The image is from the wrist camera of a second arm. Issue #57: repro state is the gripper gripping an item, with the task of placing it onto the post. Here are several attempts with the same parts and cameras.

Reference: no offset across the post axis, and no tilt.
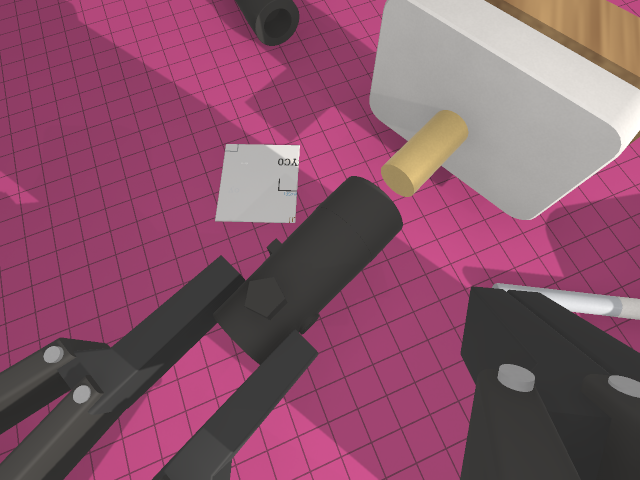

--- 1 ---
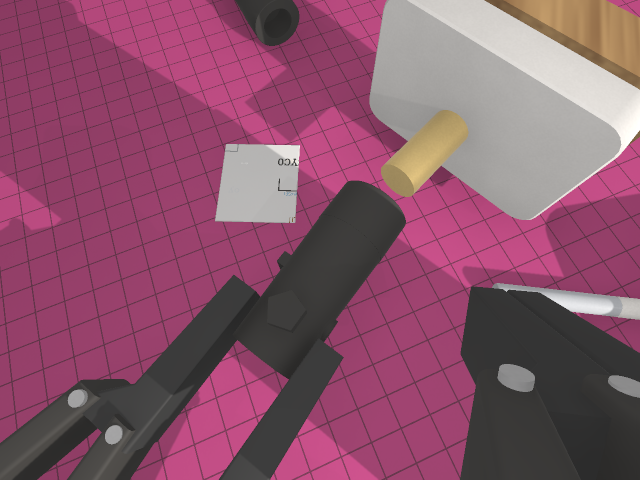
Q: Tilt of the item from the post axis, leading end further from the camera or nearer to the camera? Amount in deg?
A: further, 2 degrees
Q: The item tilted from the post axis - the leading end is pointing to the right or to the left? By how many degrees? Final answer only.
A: left, 7 degrees
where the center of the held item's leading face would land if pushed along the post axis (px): (395, 184)

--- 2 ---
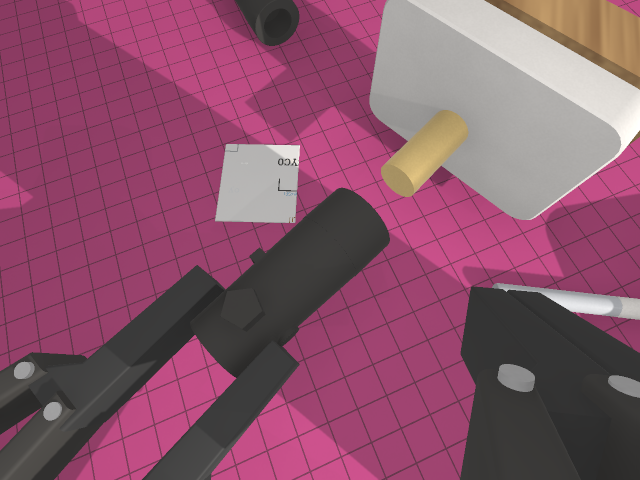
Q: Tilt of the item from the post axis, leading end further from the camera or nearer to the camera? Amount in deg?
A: 0 degrees
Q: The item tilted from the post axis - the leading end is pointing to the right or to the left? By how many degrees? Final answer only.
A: right, 3 degrees
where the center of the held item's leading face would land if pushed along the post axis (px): (398, 181)
